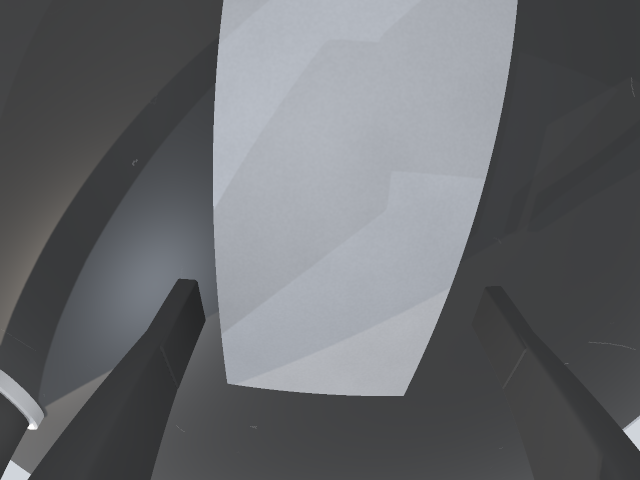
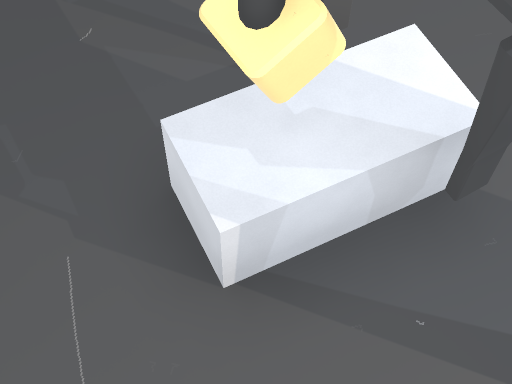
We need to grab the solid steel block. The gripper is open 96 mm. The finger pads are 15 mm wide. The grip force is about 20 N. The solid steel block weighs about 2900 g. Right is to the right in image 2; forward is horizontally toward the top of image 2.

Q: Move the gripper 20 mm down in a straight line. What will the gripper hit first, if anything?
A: Nothing
